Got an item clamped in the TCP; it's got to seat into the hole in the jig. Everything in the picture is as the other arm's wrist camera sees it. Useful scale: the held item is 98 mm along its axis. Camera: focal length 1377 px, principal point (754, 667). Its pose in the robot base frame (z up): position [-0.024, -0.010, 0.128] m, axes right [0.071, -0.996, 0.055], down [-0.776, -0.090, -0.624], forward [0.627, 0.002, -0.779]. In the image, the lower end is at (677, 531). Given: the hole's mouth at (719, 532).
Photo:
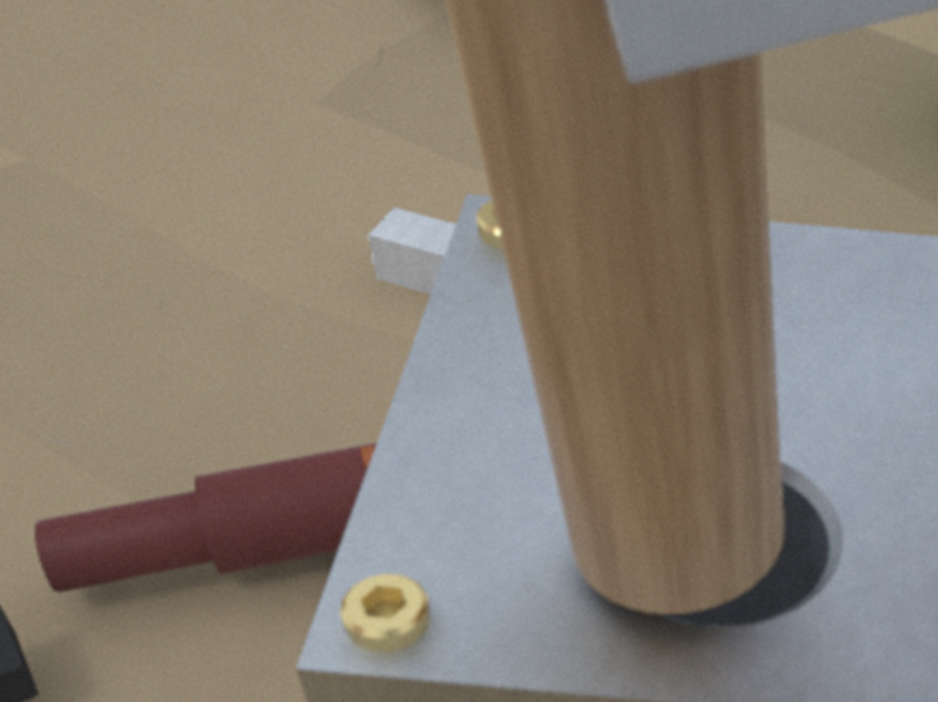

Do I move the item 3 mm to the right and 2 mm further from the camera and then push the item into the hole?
Not yet. Tilt the item's top 6° to the right, pivoting on its lower end. Then make that move, and slide it straight in.

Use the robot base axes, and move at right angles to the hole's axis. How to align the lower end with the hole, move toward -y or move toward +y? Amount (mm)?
3 mm -y

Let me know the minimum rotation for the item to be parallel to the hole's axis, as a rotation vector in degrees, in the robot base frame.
[6, 2, 0]

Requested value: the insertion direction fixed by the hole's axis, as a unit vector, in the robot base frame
[0.00, 0.00, -1.00]

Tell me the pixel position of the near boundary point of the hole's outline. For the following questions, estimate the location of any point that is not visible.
(717, 617)

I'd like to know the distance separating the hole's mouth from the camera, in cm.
11.4 cm

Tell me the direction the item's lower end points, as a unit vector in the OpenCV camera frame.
[0.05, 0.61, 0.79]

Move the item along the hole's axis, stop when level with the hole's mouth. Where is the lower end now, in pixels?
(677, 550)

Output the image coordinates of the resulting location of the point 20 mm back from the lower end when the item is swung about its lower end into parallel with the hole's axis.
(681, 326)
